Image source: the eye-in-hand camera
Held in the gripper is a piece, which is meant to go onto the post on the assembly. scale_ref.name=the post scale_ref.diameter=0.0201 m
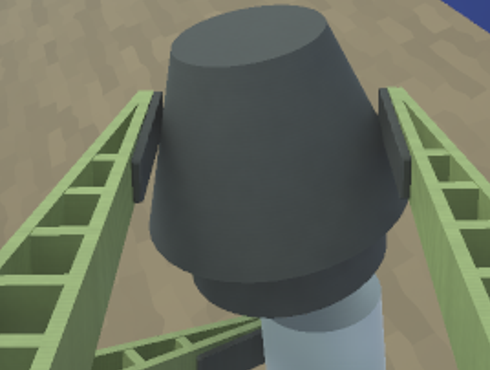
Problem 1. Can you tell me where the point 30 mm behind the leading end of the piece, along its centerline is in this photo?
(257, 81)
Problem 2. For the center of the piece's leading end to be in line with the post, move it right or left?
right
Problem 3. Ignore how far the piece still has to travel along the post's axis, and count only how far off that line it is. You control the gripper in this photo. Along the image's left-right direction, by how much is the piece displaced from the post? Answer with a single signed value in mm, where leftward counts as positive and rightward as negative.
+4 mm
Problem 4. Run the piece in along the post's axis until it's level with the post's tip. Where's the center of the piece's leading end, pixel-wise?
(292, 293)
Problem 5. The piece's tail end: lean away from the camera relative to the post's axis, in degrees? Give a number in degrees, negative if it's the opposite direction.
-1.3
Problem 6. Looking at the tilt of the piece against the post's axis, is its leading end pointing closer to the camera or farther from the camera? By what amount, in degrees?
farther, 1.3°
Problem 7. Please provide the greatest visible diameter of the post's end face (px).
122 px
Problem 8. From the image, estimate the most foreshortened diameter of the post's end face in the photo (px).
78 px
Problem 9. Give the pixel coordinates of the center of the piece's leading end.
(289, 250)
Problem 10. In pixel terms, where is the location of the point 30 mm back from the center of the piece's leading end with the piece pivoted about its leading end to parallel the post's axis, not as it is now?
(273, 77)
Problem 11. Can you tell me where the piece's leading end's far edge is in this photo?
(285, 196)
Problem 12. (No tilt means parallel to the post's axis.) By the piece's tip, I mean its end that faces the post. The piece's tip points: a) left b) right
b
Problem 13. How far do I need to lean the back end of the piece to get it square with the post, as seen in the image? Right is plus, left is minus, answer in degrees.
4.6°
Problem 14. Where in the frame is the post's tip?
(319, 290)
